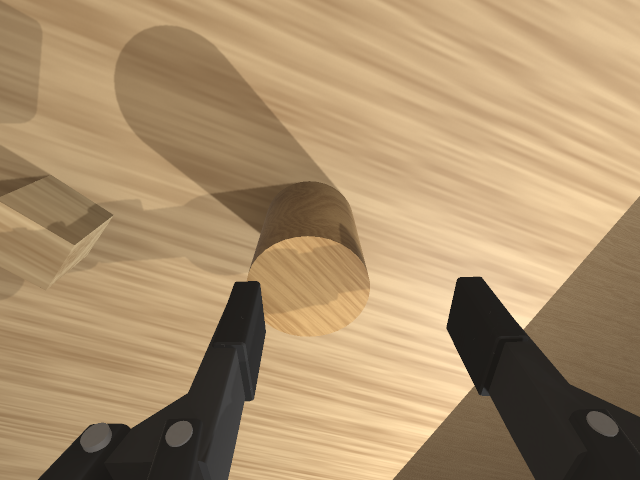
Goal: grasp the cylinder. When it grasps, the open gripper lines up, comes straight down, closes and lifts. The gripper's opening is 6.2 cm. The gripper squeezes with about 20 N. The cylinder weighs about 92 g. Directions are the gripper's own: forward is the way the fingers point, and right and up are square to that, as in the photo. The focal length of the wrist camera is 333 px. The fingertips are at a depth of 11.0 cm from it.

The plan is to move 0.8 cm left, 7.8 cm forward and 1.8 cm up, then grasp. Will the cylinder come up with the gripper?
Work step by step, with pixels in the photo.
Open fingertips: (264, 180) and (385, 178)
Their height above the table: 2.1 cm
Way in: clear.
The fingers overlap it by 4.7 cm from their tips.
They only catch its edge, so the first finger pushes it aside.
Answer: No
